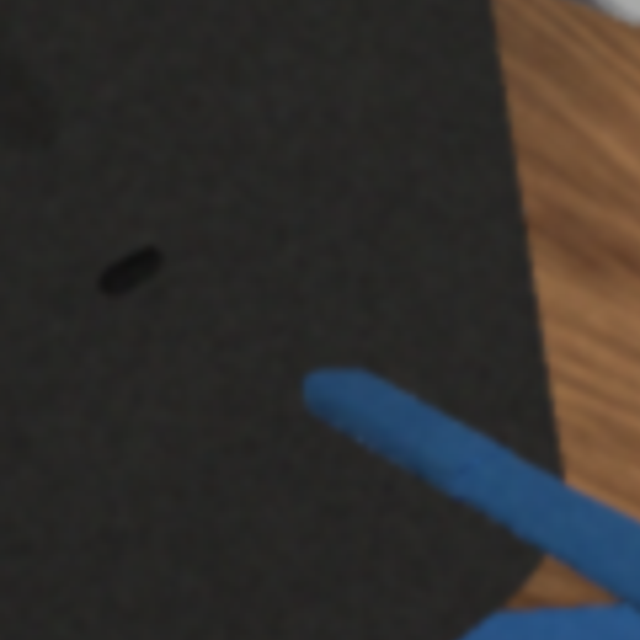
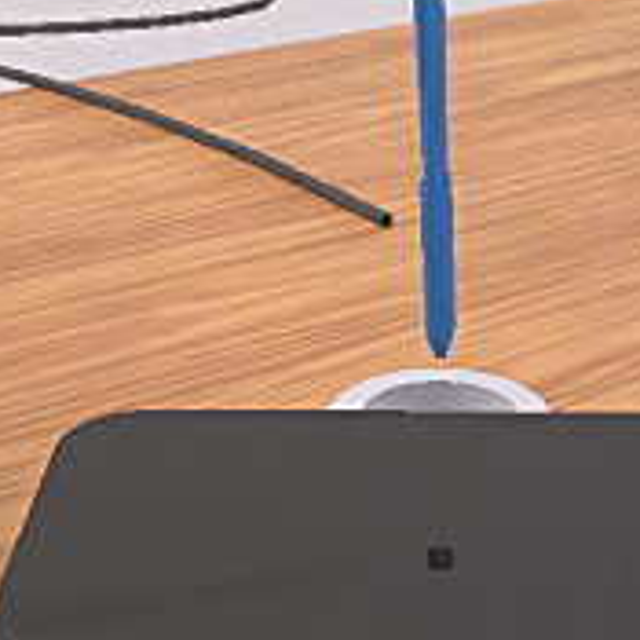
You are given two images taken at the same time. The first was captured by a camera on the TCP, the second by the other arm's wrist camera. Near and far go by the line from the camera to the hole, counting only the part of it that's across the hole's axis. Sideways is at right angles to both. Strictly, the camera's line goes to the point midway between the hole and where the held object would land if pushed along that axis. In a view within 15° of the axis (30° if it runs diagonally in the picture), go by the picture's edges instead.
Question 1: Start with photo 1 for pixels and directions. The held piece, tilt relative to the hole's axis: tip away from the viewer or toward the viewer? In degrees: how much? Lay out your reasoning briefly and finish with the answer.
If it were straight, the held piece would be seen about 44° from end-on
It's seen about 41° from end-on
Its rear end leans 44 - 41 = 3° toward the viewer, so its tip points away from the viewer
Final answer: Away, 3°

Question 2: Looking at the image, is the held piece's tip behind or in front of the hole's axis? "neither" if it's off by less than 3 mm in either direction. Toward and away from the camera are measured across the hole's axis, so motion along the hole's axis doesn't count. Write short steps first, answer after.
Photo 1: tip at (317, 380), hole at (131, 271)
Photo 2: tip at (441, 353), hole at (440, 558)
Let g be the gap along the axis, d the offset away from photo 1's camera, and s the offset downward in photo 1
s ≈ 0.0 mm
In photo 1 it looks 14.4 mm out along the axis: 0.61 g + 0.79 d = 14.4
In photo 2 it looks 20.4 mm out along the axis: 0.86 g + 0.29 d - 0.41 s = 20.4
Solving: g = 23.8 mm, d = -0.1 mm
Final answer: neither

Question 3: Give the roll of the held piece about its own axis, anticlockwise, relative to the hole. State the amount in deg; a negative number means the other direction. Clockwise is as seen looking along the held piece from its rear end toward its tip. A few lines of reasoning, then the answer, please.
Across its tip, its midline runs from (317, 388) to (317, 372)
Matched to the hole, that would run from (319, 387) to (315, 373)
So it's rolled about 15° clockwise
Final answer: -15

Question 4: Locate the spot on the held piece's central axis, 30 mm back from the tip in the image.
(605, 544)

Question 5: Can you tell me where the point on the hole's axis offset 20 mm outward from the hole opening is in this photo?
(287, 363)

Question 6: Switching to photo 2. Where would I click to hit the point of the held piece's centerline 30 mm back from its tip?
(431, 58)

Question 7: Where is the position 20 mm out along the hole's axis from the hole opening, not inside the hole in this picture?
(442, 386)

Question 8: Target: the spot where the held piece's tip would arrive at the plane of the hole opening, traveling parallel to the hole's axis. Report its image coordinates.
(439, 558)

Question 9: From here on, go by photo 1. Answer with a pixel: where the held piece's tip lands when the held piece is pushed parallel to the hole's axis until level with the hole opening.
(130, 270)
